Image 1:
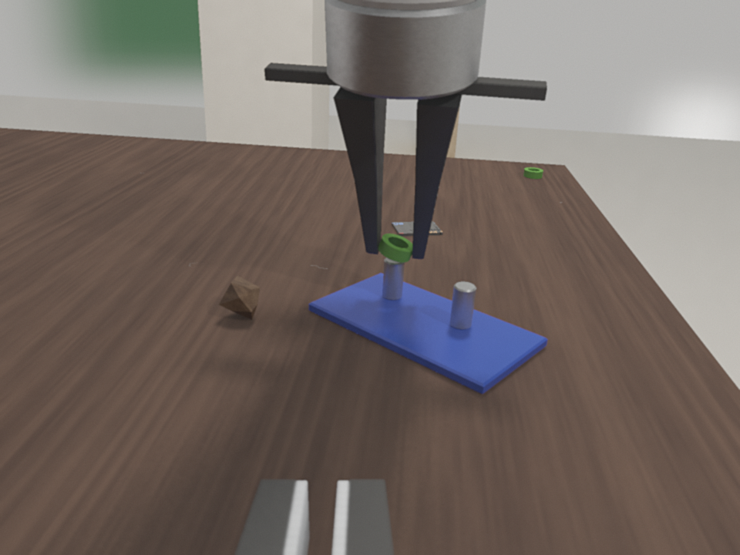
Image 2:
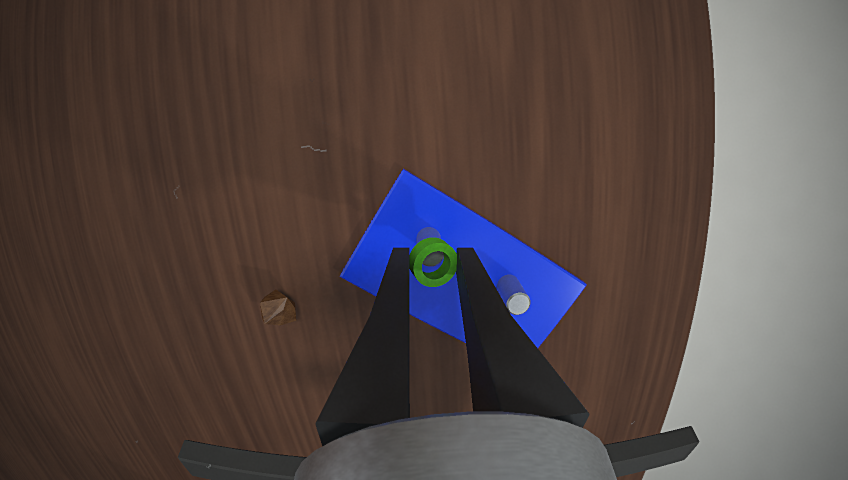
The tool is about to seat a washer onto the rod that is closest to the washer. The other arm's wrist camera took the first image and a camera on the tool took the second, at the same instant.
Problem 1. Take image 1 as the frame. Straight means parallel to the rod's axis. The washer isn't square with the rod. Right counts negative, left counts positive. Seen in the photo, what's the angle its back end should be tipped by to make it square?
17°
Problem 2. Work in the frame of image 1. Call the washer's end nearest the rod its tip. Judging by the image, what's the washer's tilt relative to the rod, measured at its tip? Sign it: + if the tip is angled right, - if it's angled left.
-17°
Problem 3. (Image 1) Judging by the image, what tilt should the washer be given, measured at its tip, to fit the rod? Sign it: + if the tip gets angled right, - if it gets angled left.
17°
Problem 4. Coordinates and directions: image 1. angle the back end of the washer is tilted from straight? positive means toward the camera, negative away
+4°
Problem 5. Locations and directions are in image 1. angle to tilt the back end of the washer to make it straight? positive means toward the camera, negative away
-4°
